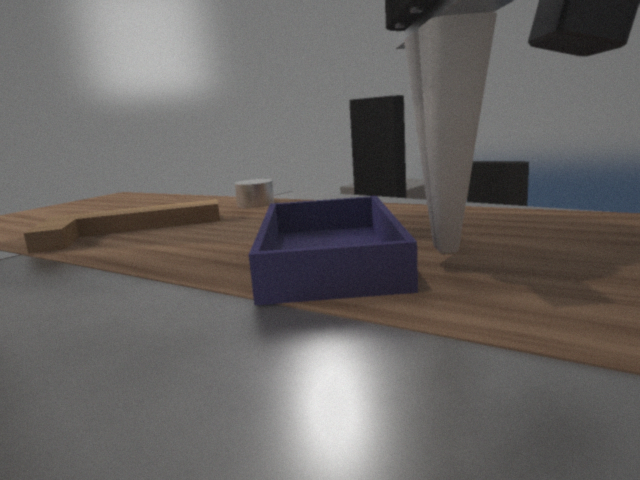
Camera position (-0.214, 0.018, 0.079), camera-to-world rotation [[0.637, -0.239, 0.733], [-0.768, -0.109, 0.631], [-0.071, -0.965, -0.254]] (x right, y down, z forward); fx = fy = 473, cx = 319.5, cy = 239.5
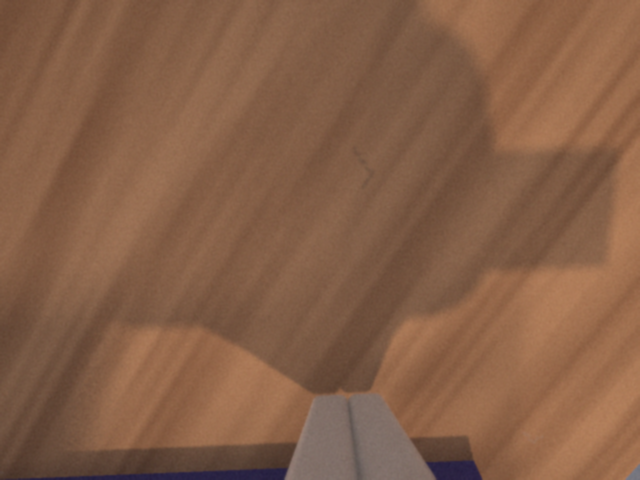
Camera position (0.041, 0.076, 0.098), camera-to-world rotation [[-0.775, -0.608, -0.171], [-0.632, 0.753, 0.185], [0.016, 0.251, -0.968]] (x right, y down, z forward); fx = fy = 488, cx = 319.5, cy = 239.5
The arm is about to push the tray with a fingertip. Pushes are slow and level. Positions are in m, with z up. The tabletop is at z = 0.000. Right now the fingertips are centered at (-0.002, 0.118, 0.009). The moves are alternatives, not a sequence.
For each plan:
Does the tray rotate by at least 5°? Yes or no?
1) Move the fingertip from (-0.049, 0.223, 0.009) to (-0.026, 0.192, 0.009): No
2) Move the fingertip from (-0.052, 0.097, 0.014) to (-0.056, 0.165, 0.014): Yes
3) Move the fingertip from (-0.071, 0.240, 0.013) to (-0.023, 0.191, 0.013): No
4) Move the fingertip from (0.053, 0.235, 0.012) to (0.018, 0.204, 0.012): No
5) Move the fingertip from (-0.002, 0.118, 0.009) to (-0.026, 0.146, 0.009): Yes
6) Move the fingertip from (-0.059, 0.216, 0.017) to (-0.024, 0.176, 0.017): Yes
